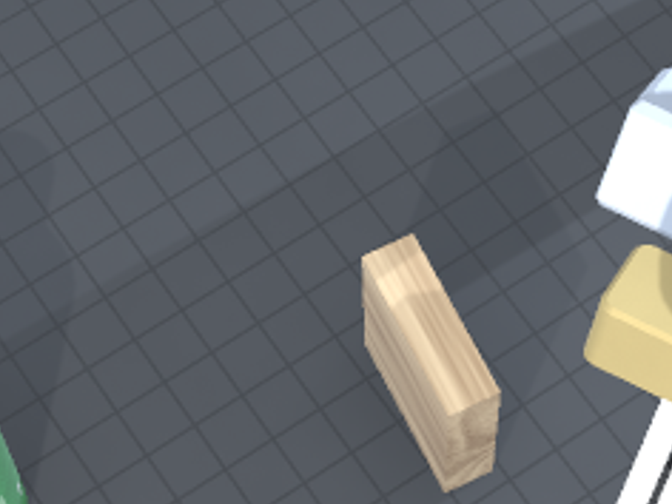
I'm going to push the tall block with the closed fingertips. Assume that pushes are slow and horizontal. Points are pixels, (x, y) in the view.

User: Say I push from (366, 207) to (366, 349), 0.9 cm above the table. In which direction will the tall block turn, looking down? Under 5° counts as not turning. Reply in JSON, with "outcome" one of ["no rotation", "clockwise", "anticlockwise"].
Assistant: {"outcome": "anticlockwise"}
